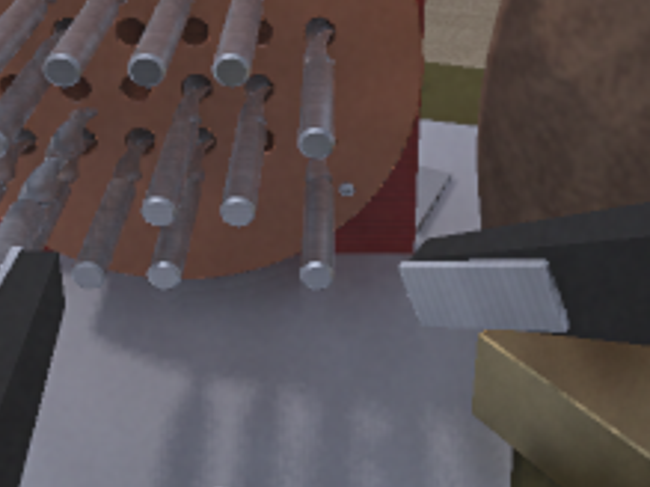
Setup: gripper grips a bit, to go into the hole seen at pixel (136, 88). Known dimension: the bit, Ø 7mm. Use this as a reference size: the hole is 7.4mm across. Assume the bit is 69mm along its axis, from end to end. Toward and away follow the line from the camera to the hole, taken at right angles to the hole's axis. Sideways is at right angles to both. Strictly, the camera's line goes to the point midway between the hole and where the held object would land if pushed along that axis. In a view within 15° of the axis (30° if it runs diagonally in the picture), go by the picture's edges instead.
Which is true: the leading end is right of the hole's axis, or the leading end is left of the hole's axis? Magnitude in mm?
8 mm left
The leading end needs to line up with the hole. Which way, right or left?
right
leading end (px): (84, 113)
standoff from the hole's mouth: 19 mm
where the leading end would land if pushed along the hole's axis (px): (104, 76)
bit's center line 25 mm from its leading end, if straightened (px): (50, 175)
